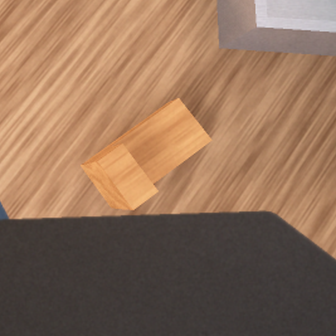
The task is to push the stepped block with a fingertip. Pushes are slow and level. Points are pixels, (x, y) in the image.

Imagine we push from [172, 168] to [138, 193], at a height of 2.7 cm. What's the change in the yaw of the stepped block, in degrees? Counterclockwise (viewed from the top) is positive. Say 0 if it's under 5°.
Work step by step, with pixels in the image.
In the image, it goes mostly left.
The center of mass is at [139, 158]. Projected to the push's height, it's at [146, 157].
The push's line passes below the center of mass.
Pushing left, below the center of mass, turns it clockwise.
Answer: -18
